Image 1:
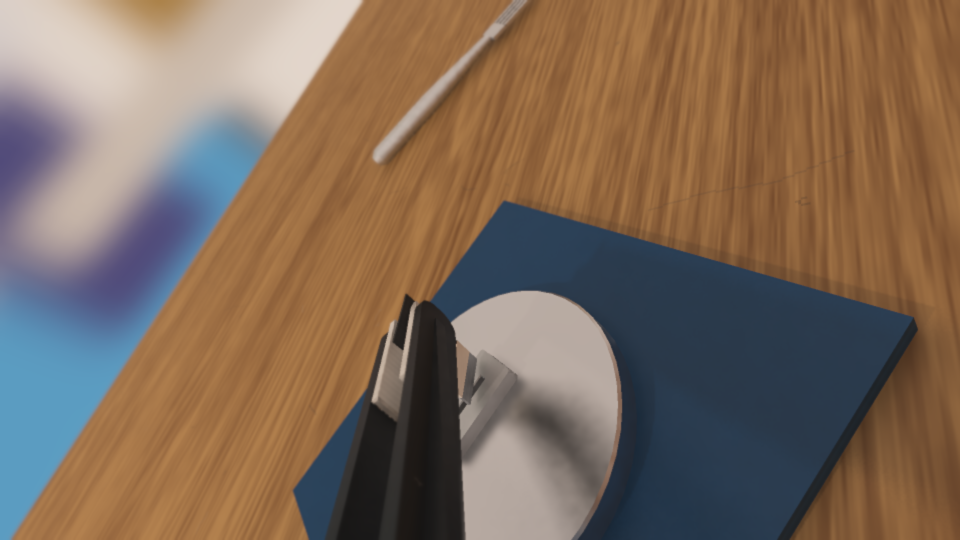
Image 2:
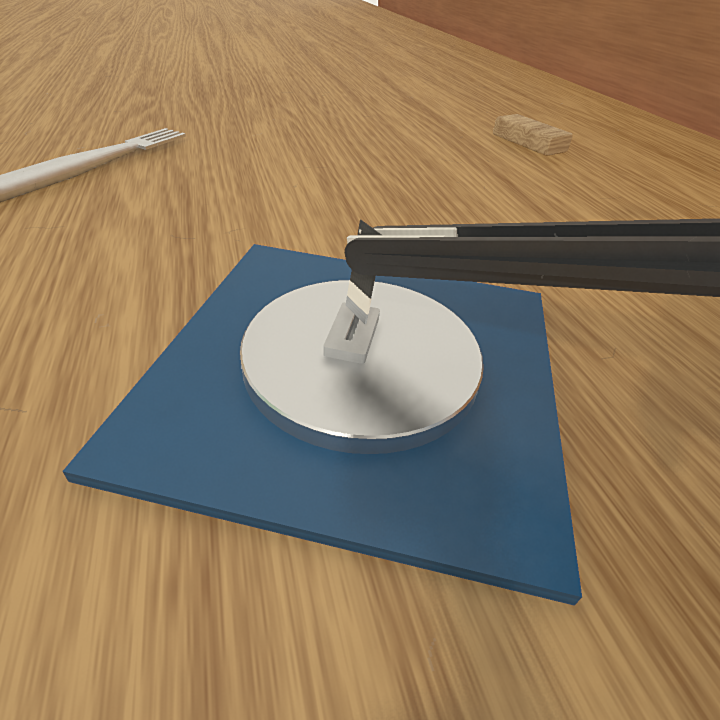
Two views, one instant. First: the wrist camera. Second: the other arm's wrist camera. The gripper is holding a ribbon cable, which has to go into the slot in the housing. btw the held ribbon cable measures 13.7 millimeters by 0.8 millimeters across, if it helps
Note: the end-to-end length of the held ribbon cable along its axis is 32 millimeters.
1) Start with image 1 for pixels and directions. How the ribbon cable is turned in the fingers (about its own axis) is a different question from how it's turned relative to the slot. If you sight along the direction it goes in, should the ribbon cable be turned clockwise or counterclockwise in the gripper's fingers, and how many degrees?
Counterclockwise, 27 degrees
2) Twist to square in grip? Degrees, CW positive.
-27°
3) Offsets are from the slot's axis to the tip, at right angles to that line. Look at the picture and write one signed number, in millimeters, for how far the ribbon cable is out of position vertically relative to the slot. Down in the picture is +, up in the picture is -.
-5.2 mm
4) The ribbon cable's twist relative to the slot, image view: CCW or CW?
CCW
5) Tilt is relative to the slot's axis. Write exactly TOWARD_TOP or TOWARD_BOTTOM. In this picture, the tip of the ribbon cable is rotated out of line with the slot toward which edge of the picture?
TOWARD_BOTTOM
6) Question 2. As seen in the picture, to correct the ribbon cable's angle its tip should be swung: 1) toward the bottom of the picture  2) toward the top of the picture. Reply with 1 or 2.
2
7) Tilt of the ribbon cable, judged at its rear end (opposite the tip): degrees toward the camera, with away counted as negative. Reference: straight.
5°
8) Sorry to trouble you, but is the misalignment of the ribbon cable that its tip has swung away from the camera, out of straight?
Yes
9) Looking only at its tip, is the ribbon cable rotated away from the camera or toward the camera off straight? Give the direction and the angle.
Away from the camera, 5°
